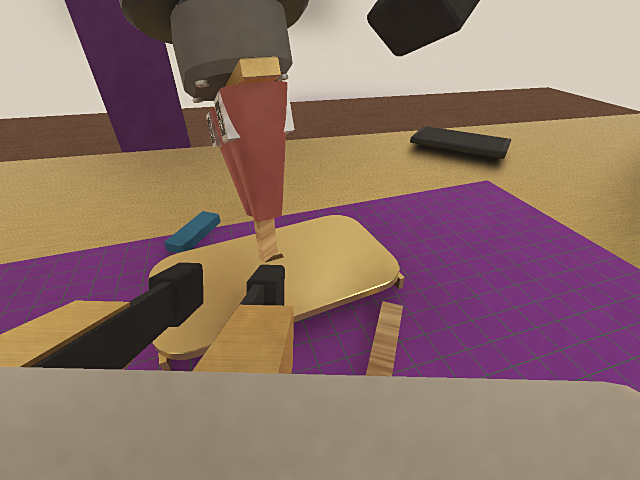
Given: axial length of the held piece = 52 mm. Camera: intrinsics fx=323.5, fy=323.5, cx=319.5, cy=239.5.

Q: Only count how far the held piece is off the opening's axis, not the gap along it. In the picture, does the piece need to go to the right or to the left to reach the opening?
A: It needs to go to the right.

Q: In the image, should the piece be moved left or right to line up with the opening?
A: Right

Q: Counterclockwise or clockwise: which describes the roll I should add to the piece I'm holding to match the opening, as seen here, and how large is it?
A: Clockwise, 31.5°.

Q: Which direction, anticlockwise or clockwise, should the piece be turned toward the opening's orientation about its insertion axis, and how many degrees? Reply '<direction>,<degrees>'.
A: clockwise,31.5

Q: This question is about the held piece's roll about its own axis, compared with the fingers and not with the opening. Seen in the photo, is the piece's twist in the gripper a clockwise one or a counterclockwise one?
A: It's a counterclockwise twist.

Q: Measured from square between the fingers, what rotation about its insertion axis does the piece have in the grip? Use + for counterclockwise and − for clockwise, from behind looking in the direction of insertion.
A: 31.3°

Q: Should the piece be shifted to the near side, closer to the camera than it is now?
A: No
